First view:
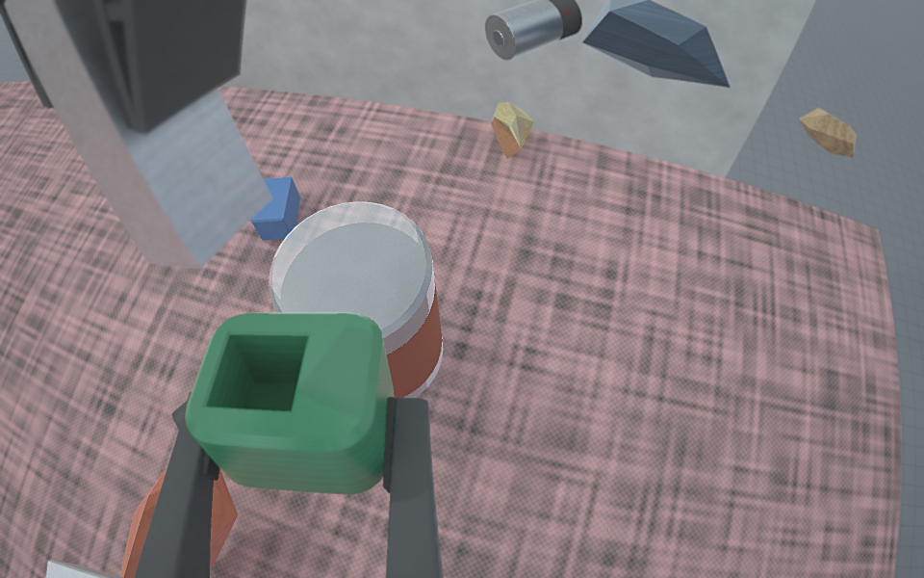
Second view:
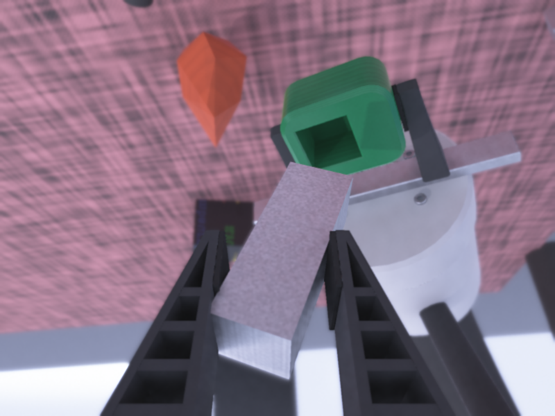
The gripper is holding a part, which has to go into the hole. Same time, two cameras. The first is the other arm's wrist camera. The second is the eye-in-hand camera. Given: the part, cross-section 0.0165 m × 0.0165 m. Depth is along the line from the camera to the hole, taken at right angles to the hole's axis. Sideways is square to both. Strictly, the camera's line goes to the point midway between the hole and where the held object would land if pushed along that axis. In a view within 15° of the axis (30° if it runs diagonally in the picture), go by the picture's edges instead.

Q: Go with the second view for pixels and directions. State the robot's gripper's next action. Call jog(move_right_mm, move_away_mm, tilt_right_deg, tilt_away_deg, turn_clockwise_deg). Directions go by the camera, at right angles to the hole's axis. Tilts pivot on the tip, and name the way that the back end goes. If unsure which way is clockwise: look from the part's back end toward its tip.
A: jog(3.1, 4.9, 16, 1, -24)

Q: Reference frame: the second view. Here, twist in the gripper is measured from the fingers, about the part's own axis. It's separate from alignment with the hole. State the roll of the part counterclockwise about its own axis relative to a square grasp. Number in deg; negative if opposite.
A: 0.1
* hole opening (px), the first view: (256, 368)
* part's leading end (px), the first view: (208, 231)
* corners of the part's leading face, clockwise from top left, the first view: (148, 263), (214, 202), (273, 198), (200, 268)
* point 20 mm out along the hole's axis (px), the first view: (219, 293)
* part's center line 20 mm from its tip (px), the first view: (145, 120)
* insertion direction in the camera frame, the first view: [0.01, 0.70, 0.72]
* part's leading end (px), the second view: (319, 192)
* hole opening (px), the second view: (329, 145)
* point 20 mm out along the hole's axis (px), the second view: (330, 186)
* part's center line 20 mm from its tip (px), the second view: (294, 246)
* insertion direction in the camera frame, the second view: [0.07, -0.70, 0.71]
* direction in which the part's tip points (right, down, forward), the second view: [0.35, -0.66, 0.66]
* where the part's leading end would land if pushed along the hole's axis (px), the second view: (319, 132)
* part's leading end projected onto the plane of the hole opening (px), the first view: (257, 344)
